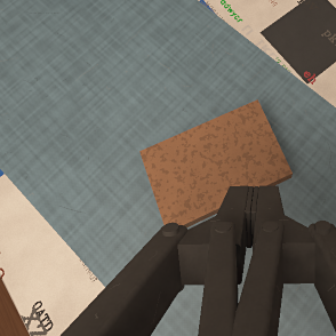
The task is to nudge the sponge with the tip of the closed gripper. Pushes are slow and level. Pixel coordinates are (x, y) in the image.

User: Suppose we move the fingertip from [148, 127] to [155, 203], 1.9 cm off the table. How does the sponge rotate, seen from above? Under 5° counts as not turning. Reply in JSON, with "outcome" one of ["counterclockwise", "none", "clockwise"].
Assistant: {"outcome": "counterclockwise"}
